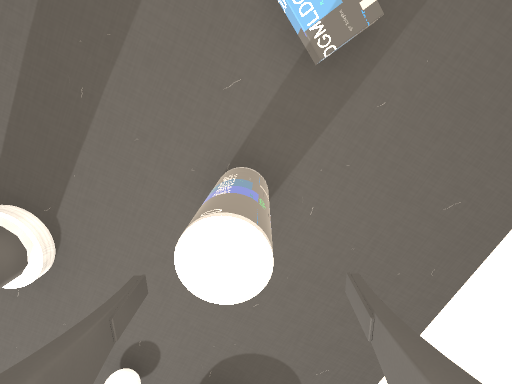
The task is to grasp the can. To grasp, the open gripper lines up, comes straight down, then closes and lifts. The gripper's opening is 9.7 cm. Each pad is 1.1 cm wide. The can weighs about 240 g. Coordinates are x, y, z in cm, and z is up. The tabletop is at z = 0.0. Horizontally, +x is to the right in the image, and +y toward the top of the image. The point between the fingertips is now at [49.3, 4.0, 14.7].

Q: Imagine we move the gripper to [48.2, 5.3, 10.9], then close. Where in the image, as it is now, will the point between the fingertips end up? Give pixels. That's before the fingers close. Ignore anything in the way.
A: [230, 226]

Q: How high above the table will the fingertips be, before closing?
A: 10.9 cm

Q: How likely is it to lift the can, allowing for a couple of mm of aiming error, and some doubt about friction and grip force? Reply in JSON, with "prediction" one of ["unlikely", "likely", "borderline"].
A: {"prediction": "likely"}
